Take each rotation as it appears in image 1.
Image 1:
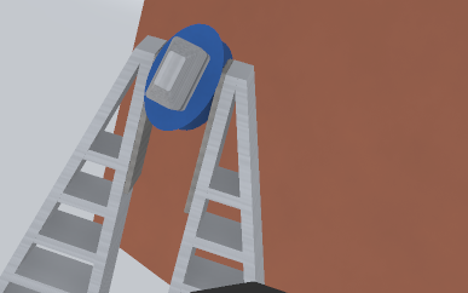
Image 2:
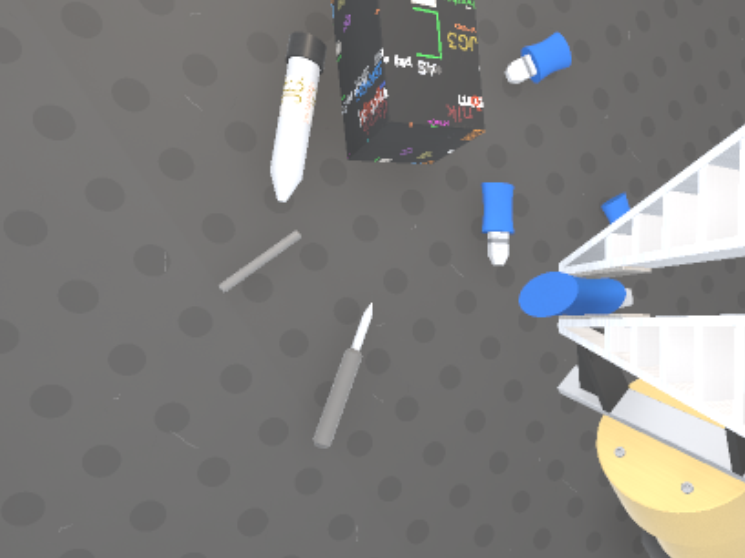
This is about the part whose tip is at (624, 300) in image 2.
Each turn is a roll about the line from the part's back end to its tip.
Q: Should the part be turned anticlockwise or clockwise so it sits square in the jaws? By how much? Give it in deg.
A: 10° anticlockwise
